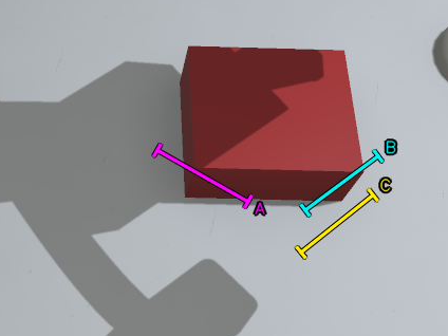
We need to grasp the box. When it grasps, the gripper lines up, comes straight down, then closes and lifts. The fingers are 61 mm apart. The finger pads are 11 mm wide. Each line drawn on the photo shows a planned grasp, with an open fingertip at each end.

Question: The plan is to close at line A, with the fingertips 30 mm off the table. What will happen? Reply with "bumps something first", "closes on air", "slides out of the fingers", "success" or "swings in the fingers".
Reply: slides out of the fingers
